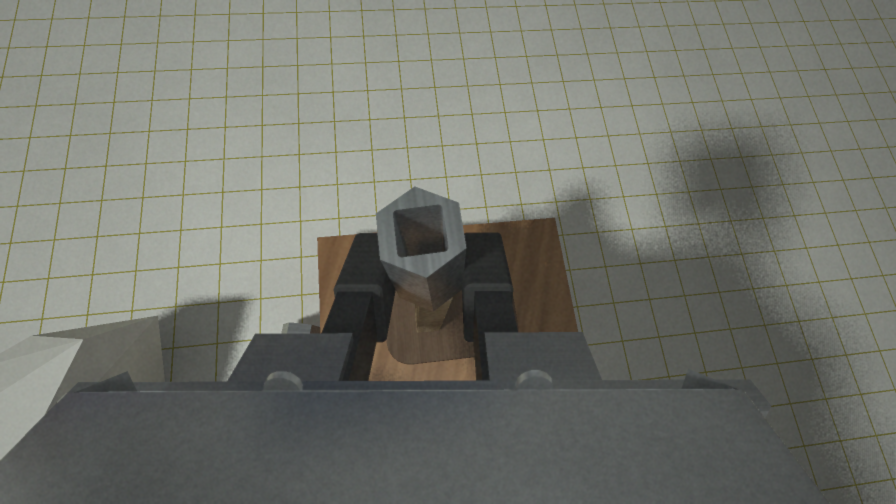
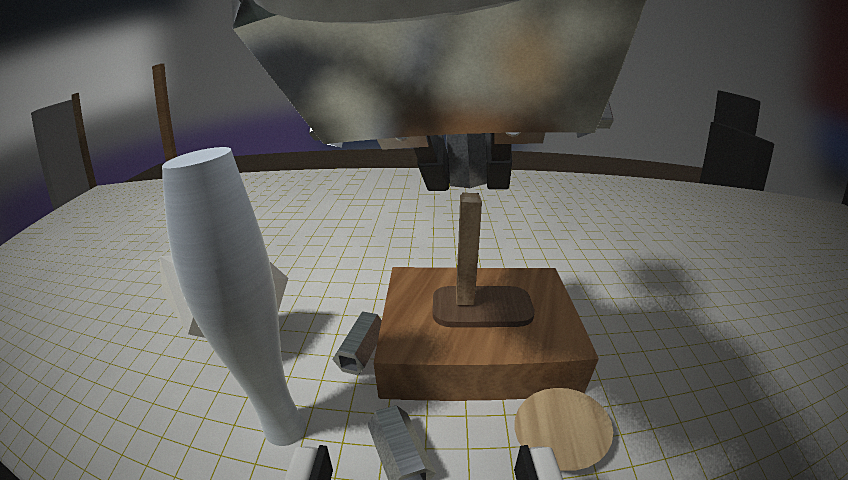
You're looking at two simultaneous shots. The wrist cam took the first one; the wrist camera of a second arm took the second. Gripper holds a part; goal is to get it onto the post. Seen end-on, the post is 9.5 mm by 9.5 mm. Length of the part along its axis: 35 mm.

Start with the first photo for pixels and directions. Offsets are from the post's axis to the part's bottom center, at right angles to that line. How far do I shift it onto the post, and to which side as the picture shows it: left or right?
1.8 mm to the right
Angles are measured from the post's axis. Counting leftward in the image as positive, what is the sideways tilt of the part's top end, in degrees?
5°
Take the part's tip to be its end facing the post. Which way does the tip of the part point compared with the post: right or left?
Right
